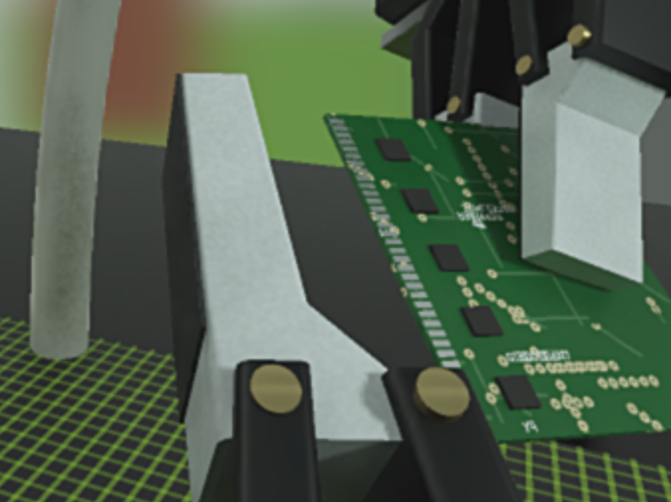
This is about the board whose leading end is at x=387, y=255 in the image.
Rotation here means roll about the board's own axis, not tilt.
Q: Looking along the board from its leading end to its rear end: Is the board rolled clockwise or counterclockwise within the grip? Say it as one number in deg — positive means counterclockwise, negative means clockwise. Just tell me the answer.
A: 19
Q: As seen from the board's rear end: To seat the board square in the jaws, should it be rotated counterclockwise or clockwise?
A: counterclockwise
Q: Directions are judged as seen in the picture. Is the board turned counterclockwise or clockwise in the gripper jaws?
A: counterclockwise
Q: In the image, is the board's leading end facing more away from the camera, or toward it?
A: toward
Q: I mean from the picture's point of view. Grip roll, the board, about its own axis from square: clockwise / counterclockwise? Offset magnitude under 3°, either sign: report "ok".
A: counterclockwise
